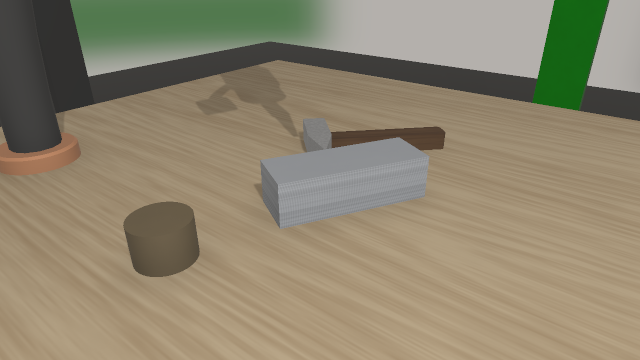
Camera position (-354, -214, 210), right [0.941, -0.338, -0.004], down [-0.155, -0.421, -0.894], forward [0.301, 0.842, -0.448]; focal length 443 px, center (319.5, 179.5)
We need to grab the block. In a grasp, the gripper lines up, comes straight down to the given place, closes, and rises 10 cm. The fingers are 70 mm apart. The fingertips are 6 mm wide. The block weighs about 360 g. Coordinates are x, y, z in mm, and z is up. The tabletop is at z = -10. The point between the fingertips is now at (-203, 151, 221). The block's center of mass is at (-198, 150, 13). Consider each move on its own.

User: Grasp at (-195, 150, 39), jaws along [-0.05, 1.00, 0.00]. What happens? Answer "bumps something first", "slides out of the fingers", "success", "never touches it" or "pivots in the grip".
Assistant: never touches it

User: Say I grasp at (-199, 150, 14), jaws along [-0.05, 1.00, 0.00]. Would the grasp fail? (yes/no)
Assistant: no

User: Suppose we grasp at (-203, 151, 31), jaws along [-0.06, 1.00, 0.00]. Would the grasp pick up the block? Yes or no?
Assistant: Yes

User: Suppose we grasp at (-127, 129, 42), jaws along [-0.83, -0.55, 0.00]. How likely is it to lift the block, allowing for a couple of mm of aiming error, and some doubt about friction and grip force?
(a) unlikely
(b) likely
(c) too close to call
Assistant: a

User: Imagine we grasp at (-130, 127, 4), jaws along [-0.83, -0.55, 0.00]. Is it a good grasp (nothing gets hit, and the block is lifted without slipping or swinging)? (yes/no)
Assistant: no

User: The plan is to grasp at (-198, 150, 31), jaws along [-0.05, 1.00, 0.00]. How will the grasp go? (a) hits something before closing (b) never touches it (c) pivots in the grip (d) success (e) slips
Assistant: d

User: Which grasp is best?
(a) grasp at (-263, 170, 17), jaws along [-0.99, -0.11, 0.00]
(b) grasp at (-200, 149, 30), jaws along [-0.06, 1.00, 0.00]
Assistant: (b)

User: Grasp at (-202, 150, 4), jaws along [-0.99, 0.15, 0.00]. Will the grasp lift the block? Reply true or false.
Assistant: false
